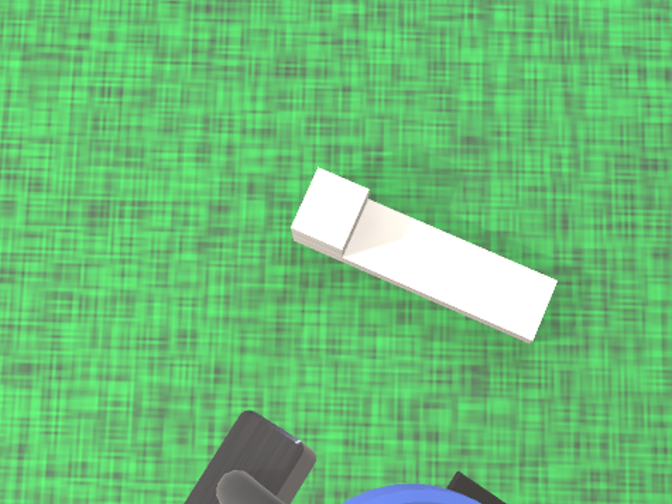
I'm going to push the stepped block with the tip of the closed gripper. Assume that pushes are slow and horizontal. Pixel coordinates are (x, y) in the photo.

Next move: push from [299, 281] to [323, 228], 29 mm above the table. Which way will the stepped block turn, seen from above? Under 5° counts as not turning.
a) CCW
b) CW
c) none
b

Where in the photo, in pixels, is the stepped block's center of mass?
[399, 248]

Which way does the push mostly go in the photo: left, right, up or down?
up
